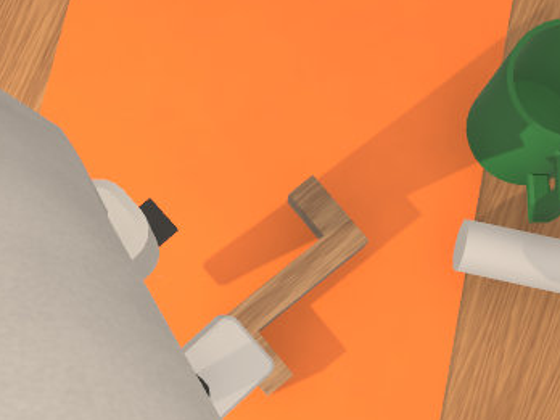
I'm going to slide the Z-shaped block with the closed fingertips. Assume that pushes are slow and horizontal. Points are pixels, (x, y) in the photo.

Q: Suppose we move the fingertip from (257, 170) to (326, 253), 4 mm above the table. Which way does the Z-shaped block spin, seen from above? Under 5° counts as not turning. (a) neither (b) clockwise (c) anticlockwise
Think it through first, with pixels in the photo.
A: In the photo, it goes mostly down.
The center of mass is at (290, 285).
The push's line passes right of the center of mass.
Pushing down, right of the center of mass, turns it clockwise.
Answer: b
